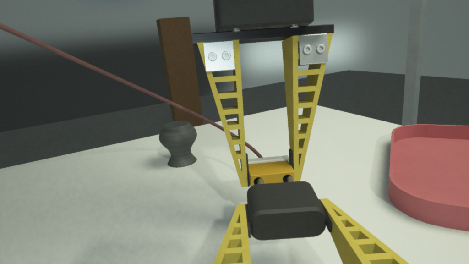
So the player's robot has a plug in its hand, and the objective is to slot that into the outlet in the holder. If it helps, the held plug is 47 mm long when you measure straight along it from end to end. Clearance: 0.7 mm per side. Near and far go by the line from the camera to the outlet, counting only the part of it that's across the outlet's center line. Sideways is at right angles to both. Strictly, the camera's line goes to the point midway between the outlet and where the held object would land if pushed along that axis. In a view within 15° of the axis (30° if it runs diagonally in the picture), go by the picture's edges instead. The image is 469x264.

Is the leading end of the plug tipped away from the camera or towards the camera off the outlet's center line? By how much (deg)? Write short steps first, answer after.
Leading end at [274, 180]
30 mm back along its center line: [282, 206]
If it were straight, that would be at [286, 203]
The difference has a component of 1.4 px away from the camera
At about 1.6 px/mm, that's 1.4 / 1.6 = 0.9 mm
Its tail end leans asin(0.9 / 30) = 2° that way, so its leading end points towards the camera
Final answer: Towards, 2°

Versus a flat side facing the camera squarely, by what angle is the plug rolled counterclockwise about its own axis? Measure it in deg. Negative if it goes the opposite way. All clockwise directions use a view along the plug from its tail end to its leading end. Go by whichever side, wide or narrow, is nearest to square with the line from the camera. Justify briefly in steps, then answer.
Across its leading end, its midline runs from [256, 181] to [292, 178]
Square to the camera, that would run from [257, 184] to [292, 175]
So it's rolled about 13° clockwise
Final answer: -13

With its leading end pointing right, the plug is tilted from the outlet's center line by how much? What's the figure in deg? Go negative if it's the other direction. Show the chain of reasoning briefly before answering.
Leading end at [274, 180]
30 mm back along its center line: [282, 206]
If it were straight, that would be at [286, 203]
The difference has a component of 4.2 px left
At about 1.82 px/mm, that's 4.2 / 1.82 = 2.3 mm
Its tail end leans asin(2.3 / 30) = 4° that way, so its leading end points right
Final answer: +4

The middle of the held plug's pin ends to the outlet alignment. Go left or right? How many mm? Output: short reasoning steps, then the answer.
Leading end at [274, 180], outlet at [273, 180]
Gap along the axis ≈ 0.9 mm
Pushed straight in, it lands at [274, 179]
Its miss has a component of 1.9 px right
Scale that way ≈ 1.55 px/mm
Offset = 1.9 / 1.55 = 1.2 mm
Final answer: Left, 1.2 mm

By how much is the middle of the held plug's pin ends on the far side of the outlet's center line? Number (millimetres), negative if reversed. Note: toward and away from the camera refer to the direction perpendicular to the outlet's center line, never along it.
-0.1
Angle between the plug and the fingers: 0°
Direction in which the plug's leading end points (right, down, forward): [-0.02, -0.33, 0.94]
